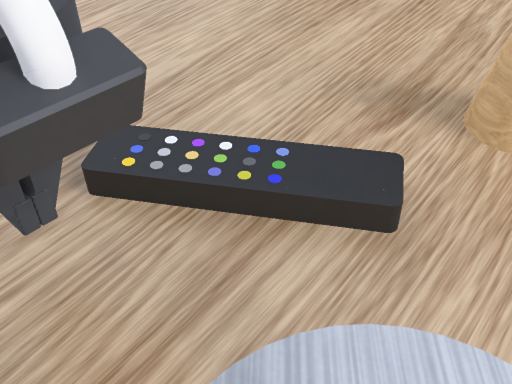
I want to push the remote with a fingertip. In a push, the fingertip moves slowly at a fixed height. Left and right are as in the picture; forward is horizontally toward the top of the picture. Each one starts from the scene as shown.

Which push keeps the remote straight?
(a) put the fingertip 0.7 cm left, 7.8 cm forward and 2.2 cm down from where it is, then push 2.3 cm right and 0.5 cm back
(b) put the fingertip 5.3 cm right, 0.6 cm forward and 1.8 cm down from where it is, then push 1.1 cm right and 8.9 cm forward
(a)
